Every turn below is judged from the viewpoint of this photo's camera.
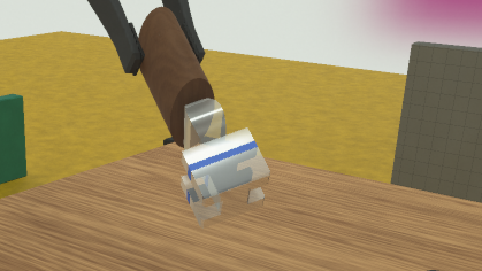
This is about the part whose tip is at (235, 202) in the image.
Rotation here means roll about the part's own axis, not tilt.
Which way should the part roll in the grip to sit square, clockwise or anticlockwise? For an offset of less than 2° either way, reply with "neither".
clockwise
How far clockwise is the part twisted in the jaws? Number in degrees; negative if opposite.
-22
